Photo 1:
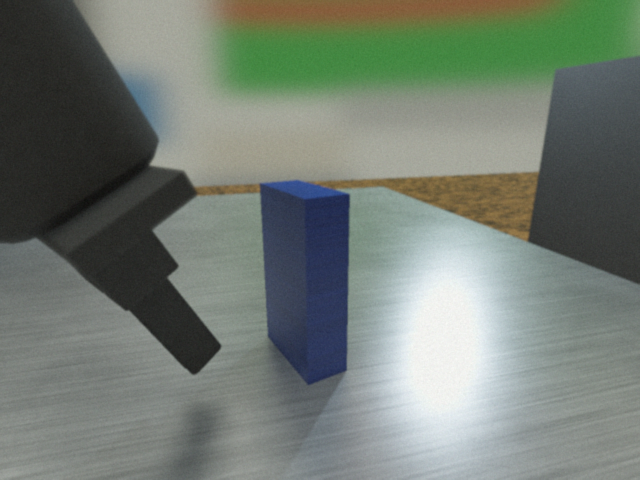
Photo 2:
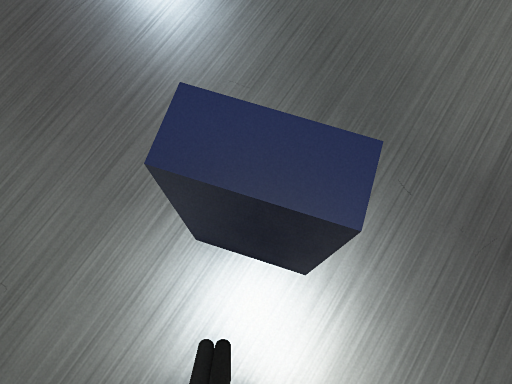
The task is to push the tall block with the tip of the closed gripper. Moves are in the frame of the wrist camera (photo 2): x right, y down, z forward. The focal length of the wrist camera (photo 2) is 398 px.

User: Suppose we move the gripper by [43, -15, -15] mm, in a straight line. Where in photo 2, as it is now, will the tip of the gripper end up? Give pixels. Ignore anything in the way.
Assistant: [378, 325]

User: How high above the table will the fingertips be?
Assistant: 32 mm

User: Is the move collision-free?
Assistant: Yes.
